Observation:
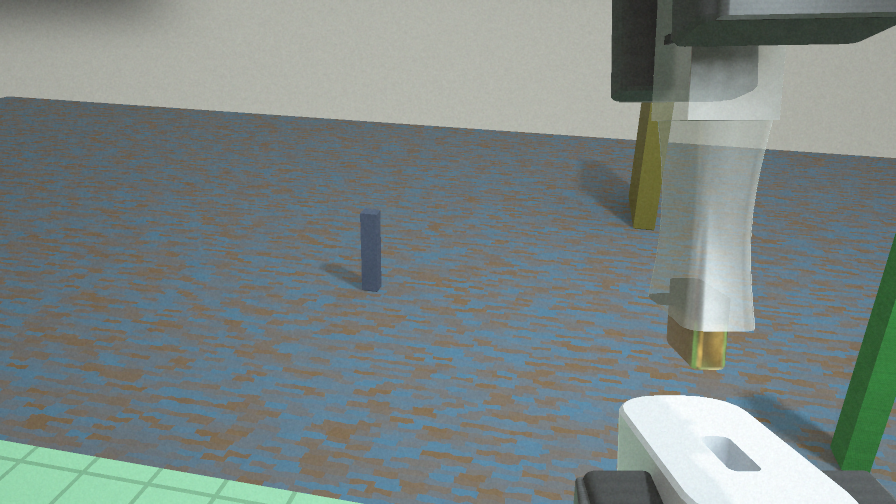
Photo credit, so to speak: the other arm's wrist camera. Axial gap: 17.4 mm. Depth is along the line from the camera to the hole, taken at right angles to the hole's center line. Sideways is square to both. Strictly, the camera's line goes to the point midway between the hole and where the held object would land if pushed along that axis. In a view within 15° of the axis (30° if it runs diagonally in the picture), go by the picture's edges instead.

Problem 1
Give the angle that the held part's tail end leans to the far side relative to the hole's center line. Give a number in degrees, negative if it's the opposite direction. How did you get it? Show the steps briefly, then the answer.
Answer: Tip at (693, 354)
30 mm back along its center line: (709, 126)
If it were straight, that would be at (703, 126)
The difference has a component of 0.9 px to the near side
At about 0.5 px/mm, that's 0.9 / 0.5 = 1.8 mm
Its tail end leans asin(1.8 / 30) = 3° that way, so its tip points to the far side
=> -3

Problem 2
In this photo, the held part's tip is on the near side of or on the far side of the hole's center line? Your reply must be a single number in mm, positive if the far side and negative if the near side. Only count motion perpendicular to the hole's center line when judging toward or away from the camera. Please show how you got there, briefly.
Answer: Tip at (693, 354), hole at (728, 452)
Gap along the axis ≈ 17.4 mm
Pushed straight in, it lands at (688, 478)
Its miss has a component of 32.0 px to the near side
Scale that way ≈ 2.82 px/mm
Offset = 32.0 / 2.82 = 11.3 mm
=> -11.3

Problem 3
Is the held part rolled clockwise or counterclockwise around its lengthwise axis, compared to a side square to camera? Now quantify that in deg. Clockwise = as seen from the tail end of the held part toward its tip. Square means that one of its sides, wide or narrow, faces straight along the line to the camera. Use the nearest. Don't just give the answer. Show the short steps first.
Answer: Across its tip, its midline runs from (678, 354) to (709, 354)
Square to the camera, that would run from (677, 352) to (710, 356)
So it's rolled about 20° counterclockwise
=> Counterclockwise, 20°

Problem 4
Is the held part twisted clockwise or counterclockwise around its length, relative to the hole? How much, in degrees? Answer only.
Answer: Clockwise, 1°

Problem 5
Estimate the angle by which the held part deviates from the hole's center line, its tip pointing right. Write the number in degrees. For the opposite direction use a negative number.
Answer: -1

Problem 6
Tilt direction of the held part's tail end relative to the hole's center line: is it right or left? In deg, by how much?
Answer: Right, 1°

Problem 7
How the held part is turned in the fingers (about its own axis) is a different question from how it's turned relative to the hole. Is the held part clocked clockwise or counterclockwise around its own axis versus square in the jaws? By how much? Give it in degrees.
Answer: Counterclockwise, 3°
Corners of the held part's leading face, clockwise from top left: (665, 340), (694, 340), (726, 369), (693, 369)
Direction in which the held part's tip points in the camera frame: [0.00, 0.98, 0.18]
